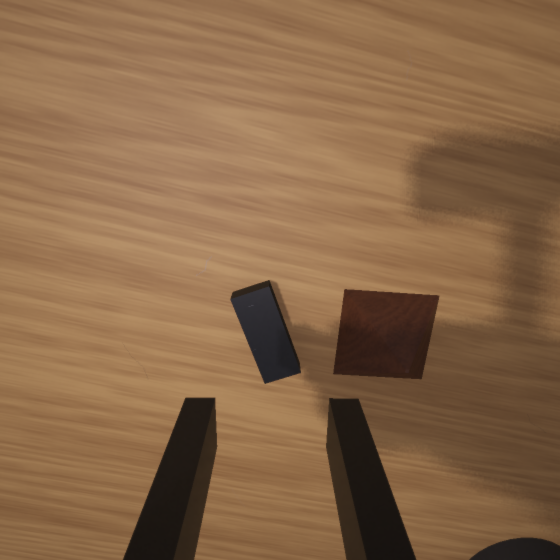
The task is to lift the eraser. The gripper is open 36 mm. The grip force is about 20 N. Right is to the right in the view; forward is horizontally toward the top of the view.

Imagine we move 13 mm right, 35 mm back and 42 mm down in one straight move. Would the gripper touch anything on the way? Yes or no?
No

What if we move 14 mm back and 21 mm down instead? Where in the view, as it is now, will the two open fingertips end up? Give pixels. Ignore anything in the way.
[227, 414] and [318, 414]

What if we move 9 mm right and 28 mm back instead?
[245, 487] and [348, 487]

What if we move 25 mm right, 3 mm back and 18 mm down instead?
[290, 394] and [384, 394]
